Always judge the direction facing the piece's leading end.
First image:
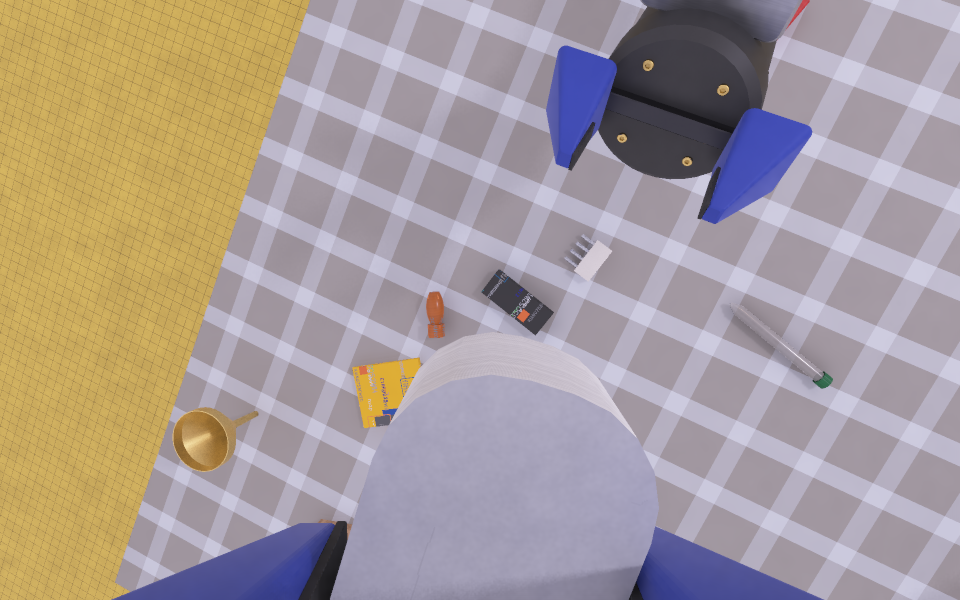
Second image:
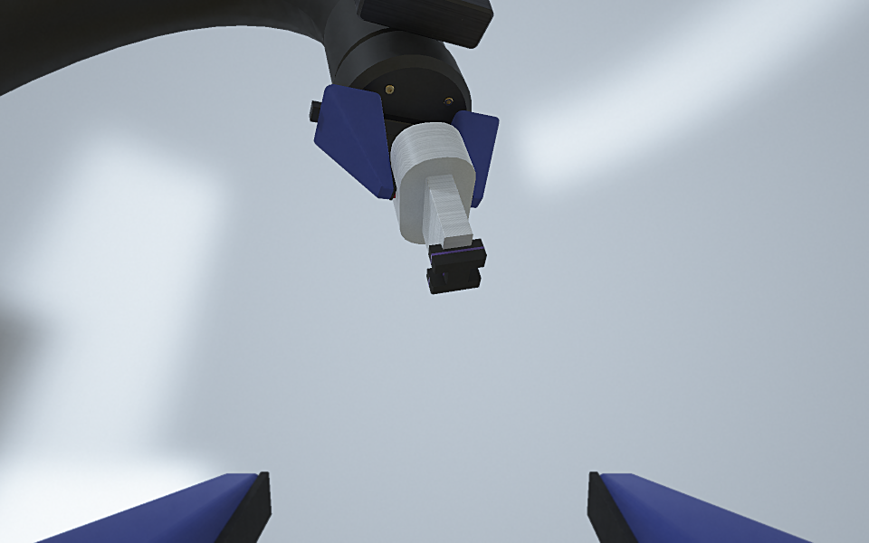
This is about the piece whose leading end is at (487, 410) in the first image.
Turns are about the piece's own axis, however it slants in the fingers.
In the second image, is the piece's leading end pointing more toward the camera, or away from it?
toward

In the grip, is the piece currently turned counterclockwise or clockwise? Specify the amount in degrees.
18° counterclockwise

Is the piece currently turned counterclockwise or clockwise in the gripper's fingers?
counterclockwise

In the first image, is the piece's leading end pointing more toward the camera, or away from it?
away
